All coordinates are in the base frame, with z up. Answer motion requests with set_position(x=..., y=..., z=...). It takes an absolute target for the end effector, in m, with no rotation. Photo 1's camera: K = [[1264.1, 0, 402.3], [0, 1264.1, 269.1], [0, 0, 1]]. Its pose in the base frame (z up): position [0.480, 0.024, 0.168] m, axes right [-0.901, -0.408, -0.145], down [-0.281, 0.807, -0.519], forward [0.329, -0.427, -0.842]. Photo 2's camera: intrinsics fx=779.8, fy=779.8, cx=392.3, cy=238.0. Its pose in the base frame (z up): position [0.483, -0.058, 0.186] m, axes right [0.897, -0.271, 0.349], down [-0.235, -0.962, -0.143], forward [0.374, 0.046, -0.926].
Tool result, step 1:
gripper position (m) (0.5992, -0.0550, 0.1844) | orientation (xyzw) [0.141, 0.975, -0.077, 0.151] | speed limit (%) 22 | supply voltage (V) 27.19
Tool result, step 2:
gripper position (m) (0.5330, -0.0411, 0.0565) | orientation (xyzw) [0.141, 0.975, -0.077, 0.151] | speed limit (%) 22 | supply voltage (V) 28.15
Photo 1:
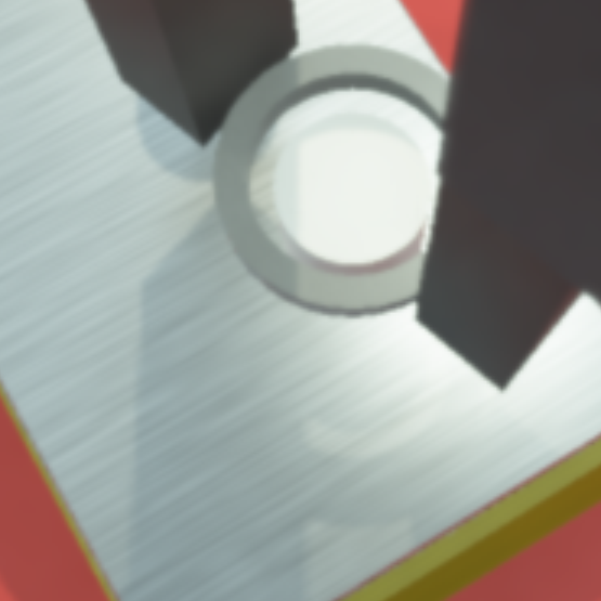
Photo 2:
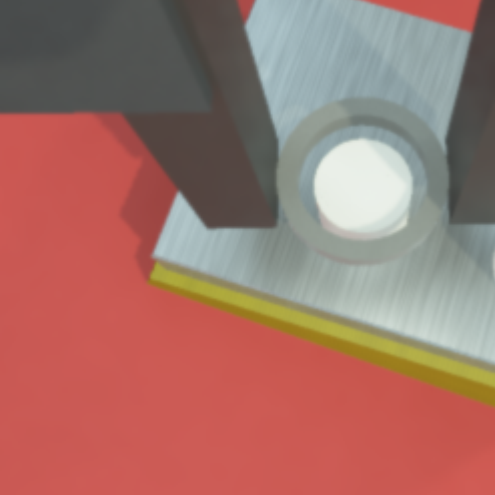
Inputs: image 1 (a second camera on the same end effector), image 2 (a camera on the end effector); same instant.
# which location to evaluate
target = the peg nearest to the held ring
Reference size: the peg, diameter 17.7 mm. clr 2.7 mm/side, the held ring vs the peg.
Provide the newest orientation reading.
[0.141, 0.975, -0.077, 0.151]
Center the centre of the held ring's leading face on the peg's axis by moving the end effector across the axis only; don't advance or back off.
set_position(x=0.5331, y=-0.0411, z=0.0565)
